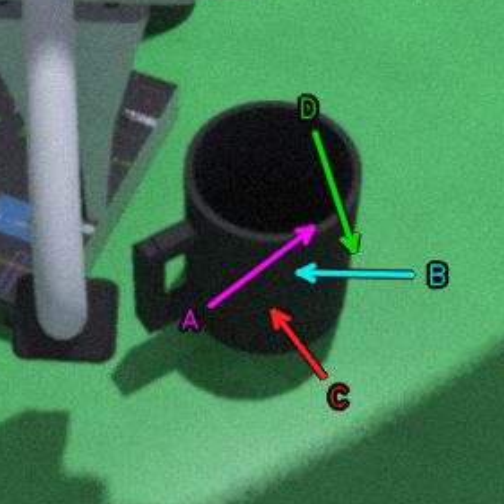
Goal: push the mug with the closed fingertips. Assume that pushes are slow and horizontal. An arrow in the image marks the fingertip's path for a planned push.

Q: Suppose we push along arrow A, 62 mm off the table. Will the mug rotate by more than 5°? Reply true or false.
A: true
